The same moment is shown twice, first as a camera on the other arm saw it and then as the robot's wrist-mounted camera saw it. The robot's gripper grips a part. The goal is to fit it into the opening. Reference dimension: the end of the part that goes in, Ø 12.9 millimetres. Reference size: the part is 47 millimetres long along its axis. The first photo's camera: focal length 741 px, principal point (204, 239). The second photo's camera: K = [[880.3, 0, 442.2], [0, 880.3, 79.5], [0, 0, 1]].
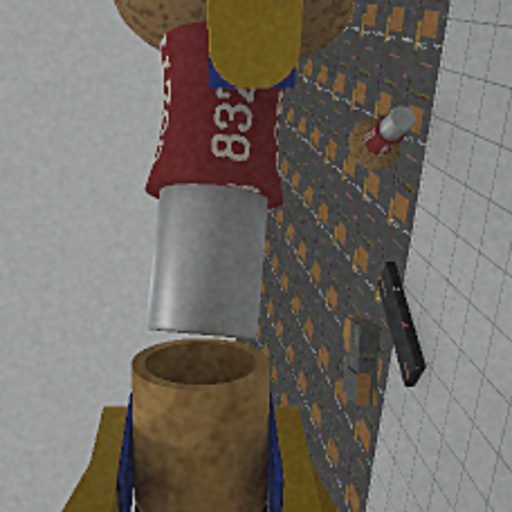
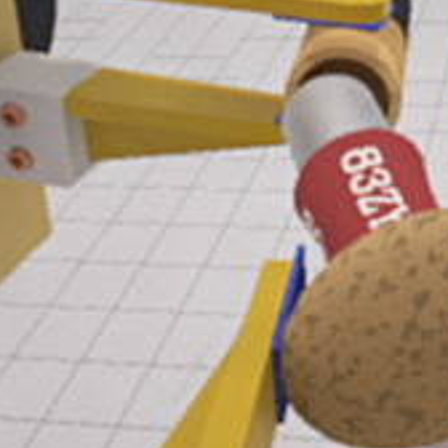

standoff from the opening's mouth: 4.1 mm
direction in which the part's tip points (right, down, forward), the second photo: [-0.35, -0.50, 0.80]
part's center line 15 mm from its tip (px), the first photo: (212, 206)
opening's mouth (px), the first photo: (200, 362)

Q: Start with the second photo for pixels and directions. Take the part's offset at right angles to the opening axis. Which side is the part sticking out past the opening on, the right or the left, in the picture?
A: left

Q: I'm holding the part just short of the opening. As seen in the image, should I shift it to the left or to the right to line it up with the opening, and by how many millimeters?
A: To the right, 1.5 mm

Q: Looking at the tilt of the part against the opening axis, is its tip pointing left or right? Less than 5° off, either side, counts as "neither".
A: left

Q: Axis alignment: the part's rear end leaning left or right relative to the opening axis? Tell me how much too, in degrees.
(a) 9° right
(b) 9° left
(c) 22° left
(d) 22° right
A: d
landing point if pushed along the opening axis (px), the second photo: (331, 101)
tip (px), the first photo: (201, 333)
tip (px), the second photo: (328, 114)
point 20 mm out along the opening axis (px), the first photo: (200, 195)

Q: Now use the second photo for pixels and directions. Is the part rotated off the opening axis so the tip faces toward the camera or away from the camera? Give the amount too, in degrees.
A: 1° toward
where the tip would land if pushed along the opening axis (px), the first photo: (201, 367)
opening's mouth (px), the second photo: (342, 101)
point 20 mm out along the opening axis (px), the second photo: (324, 176)
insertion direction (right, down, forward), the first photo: [0.00, 0.98, 0.22]
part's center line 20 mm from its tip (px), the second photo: (370, 205)
